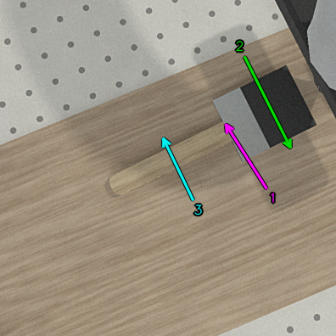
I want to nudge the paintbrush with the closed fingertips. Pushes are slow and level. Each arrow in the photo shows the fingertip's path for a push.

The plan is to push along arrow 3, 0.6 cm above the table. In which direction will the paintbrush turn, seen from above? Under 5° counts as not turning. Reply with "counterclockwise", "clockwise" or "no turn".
clockwise
